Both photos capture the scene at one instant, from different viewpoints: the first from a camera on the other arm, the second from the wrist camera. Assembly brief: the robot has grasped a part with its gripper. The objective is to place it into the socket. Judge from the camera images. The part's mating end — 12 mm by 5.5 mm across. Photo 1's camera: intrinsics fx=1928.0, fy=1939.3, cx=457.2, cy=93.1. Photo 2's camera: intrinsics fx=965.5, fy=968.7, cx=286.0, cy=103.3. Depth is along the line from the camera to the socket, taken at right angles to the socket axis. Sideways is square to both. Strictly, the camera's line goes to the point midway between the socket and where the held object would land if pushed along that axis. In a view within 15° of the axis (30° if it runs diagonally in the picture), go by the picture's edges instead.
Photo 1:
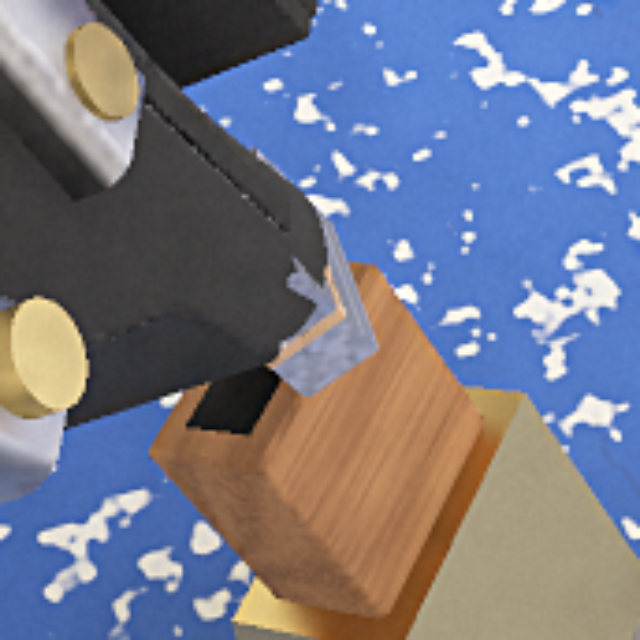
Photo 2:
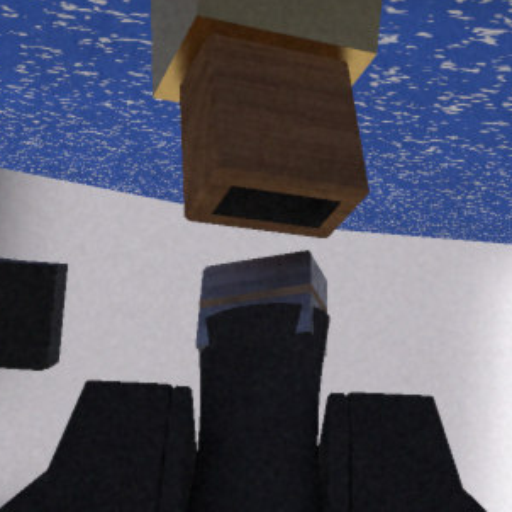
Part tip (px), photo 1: (323, 311)
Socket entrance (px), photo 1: (261, 355)
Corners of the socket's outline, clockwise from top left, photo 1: (272, 281), (336, 285), (249, 435), (184, 427)
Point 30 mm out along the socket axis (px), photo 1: (0, 26)
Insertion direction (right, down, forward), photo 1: [0.44, 0.70, 0.57]
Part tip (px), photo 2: (265, 270)
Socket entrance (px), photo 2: (277, 207)
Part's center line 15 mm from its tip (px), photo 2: (258, 407)
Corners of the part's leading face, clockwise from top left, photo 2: (206, 266), (308, 249), (324, 275), (224, 290)
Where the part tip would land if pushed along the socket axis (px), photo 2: (262, 240)
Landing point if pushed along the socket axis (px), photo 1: (350, 346)
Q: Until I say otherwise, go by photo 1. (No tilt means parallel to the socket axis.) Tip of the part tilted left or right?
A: Right
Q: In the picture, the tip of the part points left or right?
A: right
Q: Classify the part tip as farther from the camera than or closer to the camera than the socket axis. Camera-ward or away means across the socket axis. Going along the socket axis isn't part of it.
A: Closer
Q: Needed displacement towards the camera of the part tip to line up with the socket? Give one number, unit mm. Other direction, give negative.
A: -5
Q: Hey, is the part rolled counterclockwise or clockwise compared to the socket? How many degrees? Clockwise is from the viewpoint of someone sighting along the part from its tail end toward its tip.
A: 43 degrees counterclockwise
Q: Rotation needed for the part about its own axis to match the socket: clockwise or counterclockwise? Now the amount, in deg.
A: 43 degrees clockwise
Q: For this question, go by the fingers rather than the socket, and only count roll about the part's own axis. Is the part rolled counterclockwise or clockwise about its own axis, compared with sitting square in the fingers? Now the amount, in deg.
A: 21 degrees counterclockwise
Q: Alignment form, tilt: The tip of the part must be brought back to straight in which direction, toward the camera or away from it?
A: The tip must be brought back 3° toward the camera.
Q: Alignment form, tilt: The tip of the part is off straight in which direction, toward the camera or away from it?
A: The tip is off straight by 3° away from the camera.
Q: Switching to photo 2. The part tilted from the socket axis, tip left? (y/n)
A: No
